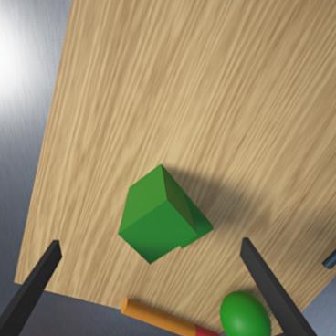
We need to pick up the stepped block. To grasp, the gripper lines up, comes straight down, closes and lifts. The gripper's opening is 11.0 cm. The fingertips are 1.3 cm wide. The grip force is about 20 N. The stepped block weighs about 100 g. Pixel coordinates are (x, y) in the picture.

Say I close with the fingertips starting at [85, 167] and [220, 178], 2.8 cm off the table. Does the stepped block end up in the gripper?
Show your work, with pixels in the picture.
Way in: clear.
The fingers overlap it by 4.1 cm from their tips.
They only catch its edge, so the first finger pushes it aside.
Answer: No
